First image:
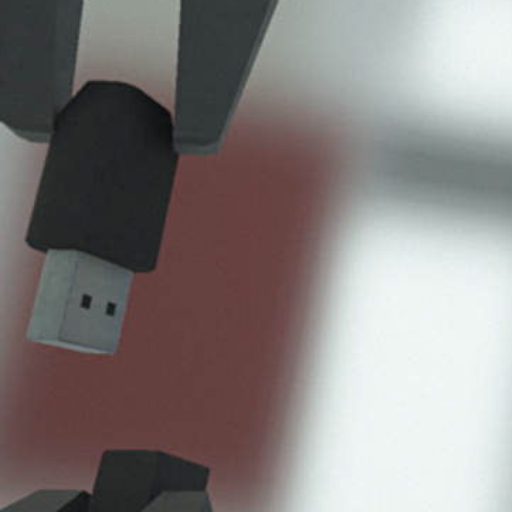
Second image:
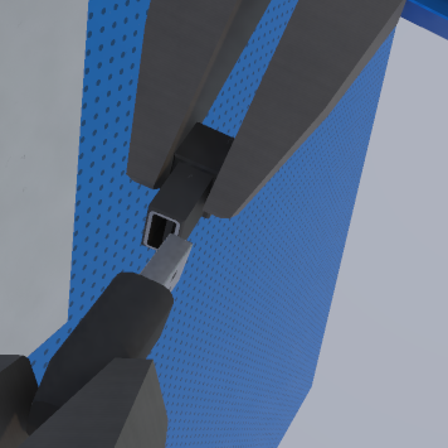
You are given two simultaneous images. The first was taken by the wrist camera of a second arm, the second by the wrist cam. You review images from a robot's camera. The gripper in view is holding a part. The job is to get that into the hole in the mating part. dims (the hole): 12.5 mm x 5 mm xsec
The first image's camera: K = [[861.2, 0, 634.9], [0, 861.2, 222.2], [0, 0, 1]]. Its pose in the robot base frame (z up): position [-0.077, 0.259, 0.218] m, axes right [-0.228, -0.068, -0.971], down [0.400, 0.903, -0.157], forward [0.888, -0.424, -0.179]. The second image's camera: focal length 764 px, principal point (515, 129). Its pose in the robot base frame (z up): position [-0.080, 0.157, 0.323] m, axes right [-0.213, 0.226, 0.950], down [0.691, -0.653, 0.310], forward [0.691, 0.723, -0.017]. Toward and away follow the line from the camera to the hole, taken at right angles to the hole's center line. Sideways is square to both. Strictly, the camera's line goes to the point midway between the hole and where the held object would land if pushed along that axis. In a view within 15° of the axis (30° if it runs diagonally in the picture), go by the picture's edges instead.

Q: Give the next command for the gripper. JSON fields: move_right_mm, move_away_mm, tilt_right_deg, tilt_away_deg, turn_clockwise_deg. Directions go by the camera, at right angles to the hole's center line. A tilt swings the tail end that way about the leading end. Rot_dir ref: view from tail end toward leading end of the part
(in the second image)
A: {"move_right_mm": -4.5, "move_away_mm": 15.9, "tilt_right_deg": 3, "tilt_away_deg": 8, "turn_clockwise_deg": -1}
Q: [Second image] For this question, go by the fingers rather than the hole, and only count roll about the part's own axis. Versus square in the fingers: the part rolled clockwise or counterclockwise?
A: Clockwise
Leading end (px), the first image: (72, 347)
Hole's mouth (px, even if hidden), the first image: (160, 458)
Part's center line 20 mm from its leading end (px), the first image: (105, 204)
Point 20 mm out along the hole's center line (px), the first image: (192, 324)
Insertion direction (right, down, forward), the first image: [-0.02, 0.91, -0.41]
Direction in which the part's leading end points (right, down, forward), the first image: [-0.04, 0.96, -0.28]
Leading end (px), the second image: (174, 256)
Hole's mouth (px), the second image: (161, 233)
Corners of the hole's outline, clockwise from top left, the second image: (153, 212), (177, 222), (169, 253), (146, 244)
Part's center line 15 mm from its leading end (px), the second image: (130, 318)
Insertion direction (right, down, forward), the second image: [0.17, -0.67, 0.72]
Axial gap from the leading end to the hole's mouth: 12.0 mm
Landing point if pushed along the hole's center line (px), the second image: (205, 209)
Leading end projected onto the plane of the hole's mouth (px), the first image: (46, 438)
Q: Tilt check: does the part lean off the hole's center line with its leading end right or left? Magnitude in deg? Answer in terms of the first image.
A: 3 degrees right
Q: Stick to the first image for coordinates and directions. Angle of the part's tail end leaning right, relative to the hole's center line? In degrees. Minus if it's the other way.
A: -3
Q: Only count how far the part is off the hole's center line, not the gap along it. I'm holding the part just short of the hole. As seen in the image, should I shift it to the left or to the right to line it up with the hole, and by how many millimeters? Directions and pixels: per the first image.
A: To the right, 13.8 mm
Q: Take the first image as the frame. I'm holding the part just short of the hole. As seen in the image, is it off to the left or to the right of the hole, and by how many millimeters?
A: To the left, 13.8 mm
